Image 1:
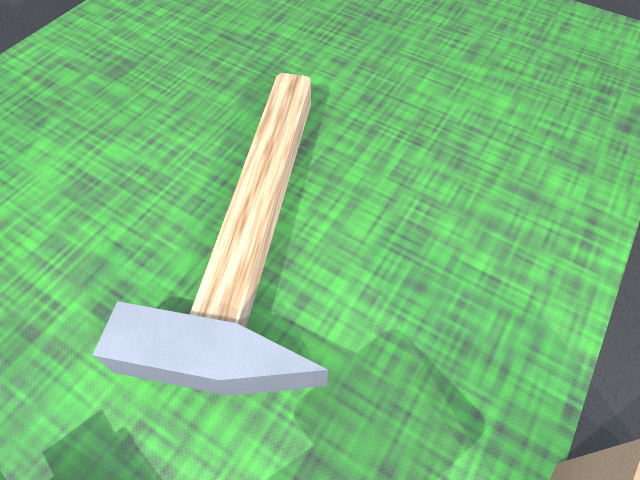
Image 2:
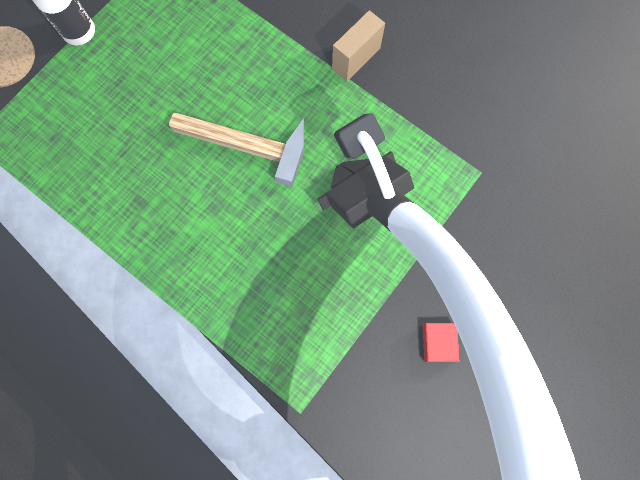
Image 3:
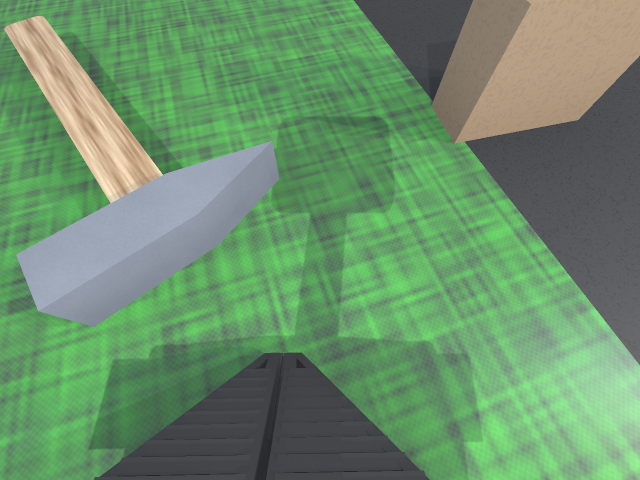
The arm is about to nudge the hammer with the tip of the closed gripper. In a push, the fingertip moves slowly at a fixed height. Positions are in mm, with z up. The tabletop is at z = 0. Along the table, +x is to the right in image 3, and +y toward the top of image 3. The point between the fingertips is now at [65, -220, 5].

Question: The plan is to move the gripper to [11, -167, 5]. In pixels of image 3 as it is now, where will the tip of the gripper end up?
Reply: [163, 228]

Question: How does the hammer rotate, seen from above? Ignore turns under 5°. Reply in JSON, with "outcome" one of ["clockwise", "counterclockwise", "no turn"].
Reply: {"outcome": "no turn"}

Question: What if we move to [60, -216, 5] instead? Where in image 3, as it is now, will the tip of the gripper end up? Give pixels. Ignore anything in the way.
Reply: [270, 350]
